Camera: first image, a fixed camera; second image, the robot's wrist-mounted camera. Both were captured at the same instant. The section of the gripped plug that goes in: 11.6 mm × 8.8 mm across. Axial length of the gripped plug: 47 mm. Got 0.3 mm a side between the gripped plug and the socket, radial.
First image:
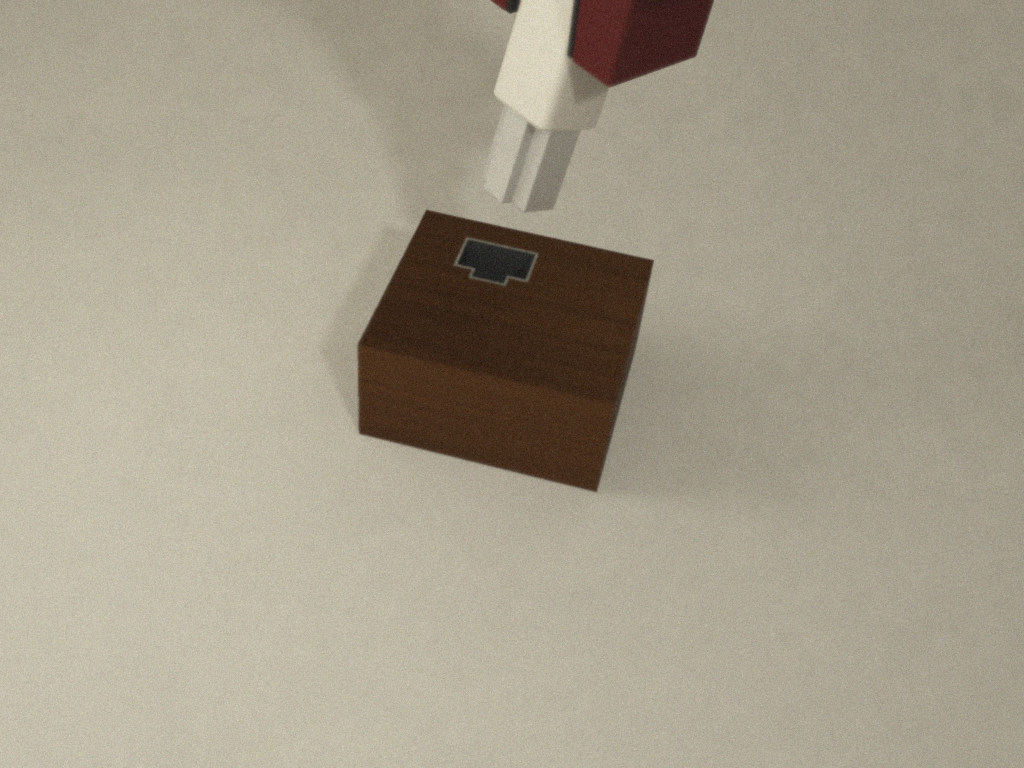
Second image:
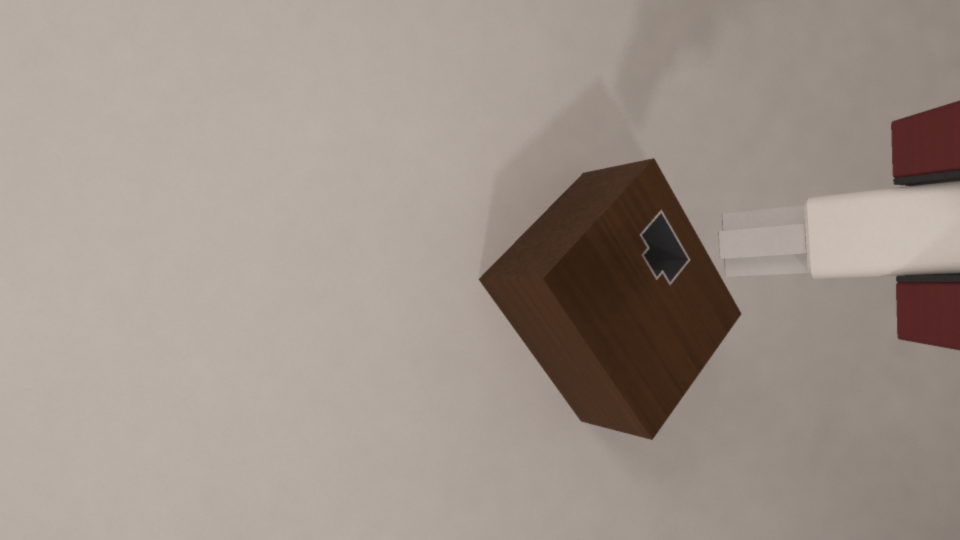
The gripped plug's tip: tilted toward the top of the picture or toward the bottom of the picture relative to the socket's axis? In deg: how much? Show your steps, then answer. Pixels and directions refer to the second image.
Tip at (729, 245)
30 mm back along its center line: (917, 231)
If it were straight, that would be at (898, 236)
The difference has a component of 4.0 px toward the top of the picture
At about 6.45 px/mm, that's 4.0 / 6.45 = 0.6 mm
Its back end leans asin(0.6 / 30) = 1° that way, so its tip points toward the bottom of the picture
So: Down, 1°
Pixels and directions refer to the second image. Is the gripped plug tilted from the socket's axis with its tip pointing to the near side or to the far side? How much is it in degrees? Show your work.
If it were straight, the gripped plug would be seen about 53° from end-on
It's seen about 70° from end-on
Its back end leans 70 - 53 = 17° to the far side, so its tip points to the near side
So: Near side, 17°
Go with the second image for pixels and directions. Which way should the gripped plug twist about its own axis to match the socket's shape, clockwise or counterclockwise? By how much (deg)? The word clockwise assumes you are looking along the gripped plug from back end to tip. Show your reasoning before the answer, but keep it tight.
Across its tip, its midline runs from (727, 214) to (731, 276)
Matched to the socket, that would run from (720, 220) to (737, 269)
So it's rolled about 39° clockwise
So: Counterclockwise, 39°
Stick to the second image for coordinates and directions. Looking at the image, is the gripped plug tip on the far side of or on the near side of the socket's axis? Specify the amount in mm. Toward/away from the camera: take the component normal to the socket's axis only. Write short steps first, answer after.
The second image: tip at (729, 245), socket at (665, 247)
The first image: tip at (517, 194), socket at (496, 259)
Let g be the gap along the axis, d the offset away from the second image's camera, and s the offset downward in the second image
s ≈ 0.3 mm
In the second image it looks 11.6 mm out along the axis: 0.75 g + 0.67 d = 11.6
In the first image it looks 2.4 mm across the axis (right is positive): 0.75 d + 0.66 s = 2.4
Solving: g = 12.8 mm, d = 2.9 mm
So: Far side, 2.9 mm
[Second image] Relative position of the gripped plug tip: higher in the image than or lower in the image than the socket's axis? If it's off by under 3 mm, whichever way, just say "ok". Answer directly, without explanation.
ok
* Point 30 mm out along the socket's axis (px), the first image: (509, 111)
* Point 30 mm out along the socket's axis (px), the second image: (806, 239)
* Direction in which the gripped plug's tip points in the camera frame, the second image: [-0.76, 0.05, 0.65]
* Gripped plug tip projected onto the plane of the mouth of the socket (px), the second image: (675, 248)
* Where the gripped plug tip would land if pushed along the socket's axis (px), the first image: (511, 254)
